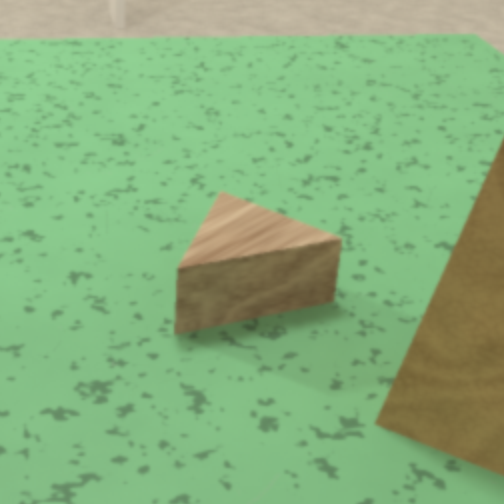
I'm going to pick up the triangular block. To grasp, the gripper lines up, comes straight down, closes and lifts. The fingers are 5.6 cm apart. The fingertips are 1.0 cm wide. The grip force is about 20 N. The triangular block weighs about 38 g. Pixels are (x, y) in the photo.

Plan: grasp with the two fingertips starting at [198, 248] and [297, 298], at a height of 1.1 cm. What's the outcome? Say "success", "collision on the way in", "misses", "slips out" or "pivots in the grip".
success
